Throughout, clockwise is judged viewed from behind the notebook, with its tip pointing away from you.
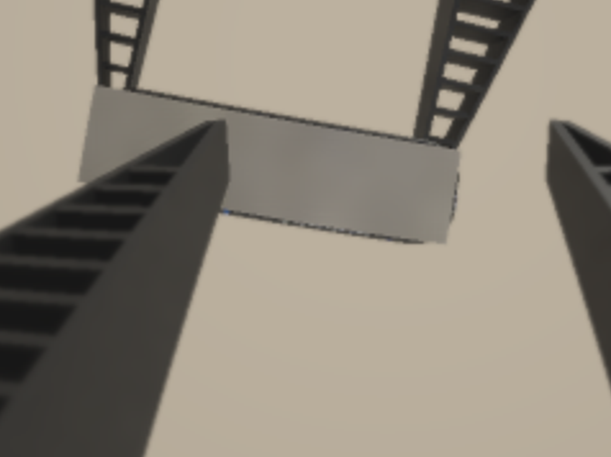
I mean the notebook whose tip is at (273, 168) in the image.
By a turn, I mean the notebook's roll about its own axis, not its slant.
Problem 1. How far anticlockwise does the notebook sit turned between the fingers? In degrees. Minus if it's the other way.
-2
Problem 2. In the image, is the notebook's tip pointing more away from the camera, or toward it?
Toward
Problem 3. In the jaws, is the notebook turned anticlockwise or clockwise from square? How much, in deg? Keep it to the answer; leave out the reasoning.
Clockwise, 2°
